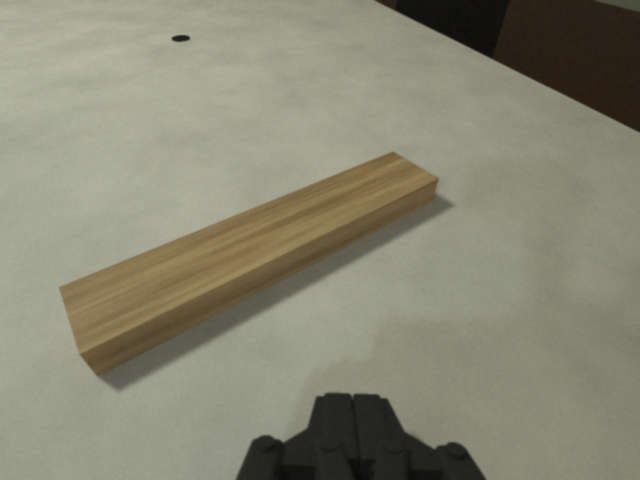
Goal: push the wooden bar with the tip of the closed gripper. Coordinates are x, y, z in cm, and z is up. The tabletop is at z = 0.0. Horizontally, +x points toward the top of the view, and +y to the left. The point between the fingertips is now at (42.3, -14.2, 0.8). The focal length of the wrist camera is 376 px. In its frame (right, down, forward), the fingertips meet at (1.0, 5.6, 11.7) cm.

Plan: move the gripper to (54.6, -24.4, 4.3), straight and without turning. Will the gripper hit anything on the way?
No.
